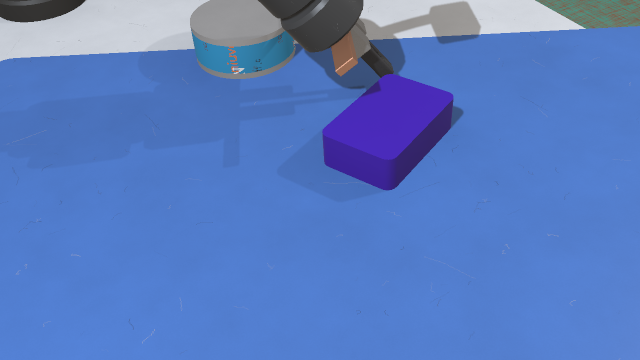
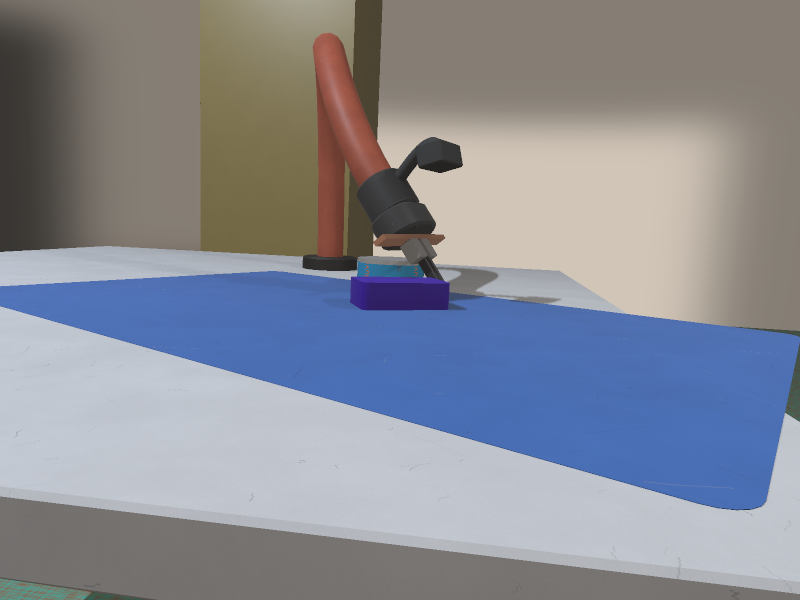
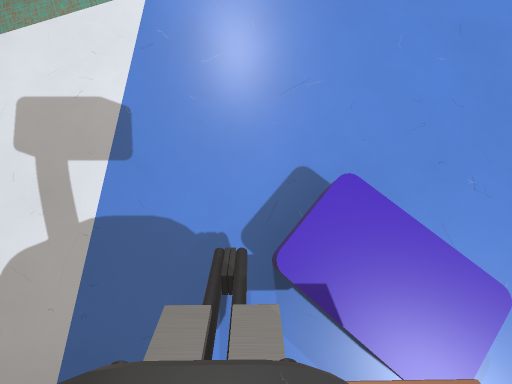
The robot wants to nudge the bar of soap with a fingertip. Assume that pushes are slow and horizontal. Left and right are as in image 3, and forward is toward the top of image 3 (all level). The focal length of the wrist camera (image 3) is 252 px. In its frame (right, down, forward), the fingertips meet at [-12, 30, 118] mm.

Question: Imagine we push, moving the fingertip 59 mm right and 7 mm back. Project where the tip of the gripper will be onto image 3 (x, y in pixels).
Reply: [356, 272]

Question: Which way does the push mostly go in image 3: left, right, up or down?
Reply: right

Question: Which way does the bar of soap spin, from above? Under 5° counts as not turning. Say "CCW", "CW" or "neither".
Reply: neither
